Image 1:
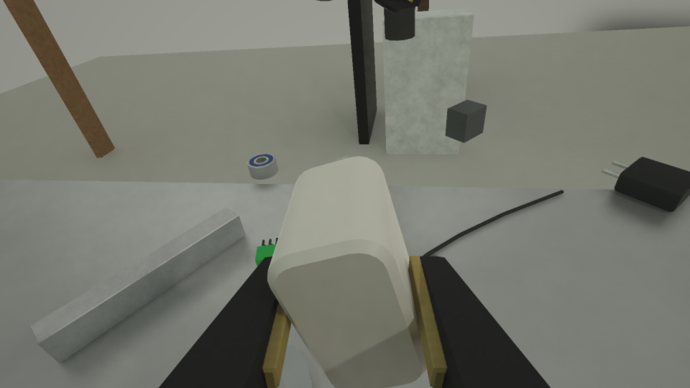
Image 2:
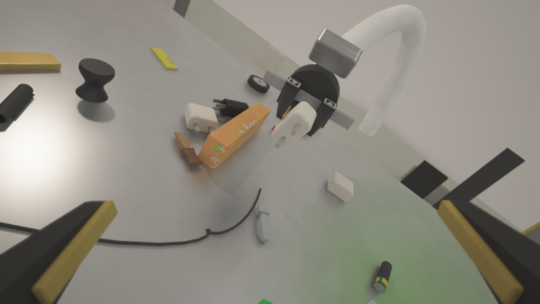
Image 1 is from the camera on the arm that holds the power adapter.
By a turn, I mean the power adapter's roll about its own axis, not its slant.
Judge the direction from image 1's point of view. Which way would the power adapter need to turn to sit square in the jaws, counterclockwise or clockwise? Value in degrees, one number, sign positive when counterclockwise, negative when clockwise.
-17
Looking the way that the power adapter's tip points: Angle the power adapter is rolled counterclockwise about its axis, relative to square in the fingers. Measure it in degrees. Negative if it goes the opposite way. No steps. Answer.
+17
